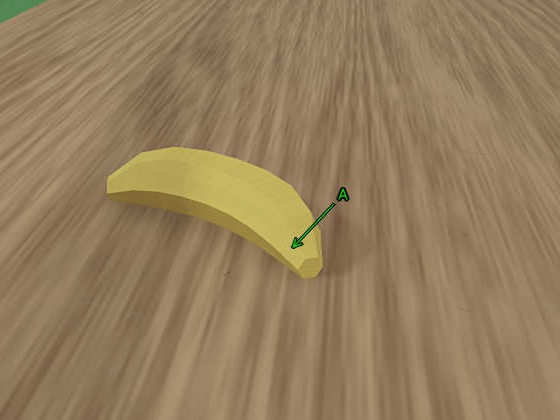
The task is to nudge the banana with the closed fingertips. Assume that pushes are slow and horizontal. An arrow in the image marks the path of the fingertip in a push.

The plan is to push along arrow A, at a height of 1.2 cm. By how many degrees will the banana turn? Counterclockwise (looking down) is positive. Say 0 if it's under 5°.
-25
